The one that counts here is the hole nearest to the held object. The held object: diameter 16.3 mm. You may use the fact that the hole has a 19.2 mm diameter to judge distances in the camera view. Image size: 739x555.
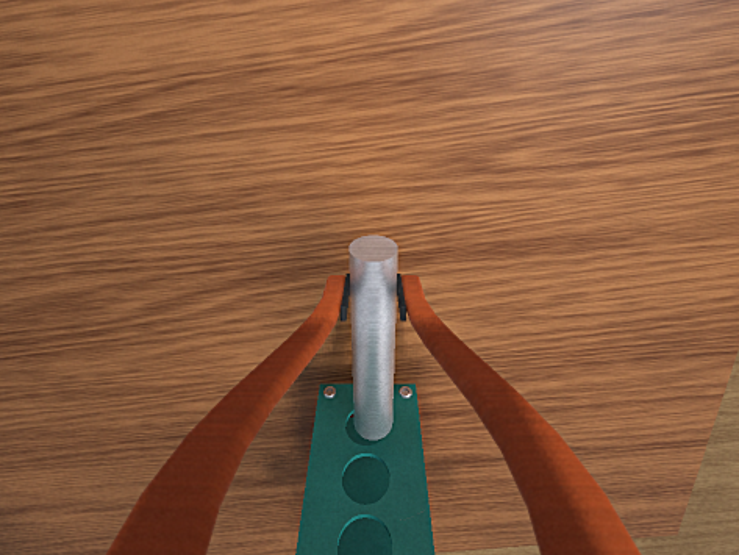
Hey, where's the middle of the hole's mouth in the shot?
(366, 424)
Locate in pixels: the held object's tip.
(373, 421)
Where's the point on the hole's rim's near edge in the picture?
(366, 445)
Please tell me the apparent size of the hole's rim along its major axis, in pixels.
43 px
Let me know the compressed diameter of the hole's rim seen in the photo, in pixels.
40 px
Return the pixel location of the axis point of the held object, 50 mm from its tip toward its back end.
(373, 331)
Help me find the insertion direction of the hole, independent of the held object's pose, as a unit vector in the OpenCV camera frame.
[0.00, 0.91, 0.42]
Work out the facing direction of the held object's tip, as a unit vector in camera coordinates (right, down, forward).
[0.00, 0.91, 0.42]
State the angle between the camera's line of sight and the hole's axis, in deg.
35.1°
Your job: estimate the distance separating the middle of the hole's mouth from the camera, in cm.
20.6 cm
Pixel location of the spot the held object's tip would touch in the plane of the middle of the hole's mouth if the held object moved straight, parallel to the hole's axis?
(373, 438)
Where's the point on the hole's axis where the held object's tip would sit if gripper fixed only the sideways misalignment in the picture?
(366, 407)
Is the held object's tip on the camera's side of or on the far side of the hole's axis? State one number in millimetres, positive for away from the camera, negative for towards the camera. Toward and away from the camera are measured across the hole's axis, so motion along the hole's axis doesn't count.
-6.4
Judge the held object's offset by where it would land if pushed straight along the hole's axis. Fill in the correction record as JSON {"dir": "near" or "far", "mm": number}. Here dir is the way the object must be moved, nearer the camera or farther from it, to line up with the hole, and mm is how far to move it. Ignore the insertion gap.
{"dir": "far", "mm": 6.4}
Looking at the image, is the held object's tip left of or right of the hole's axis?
Right
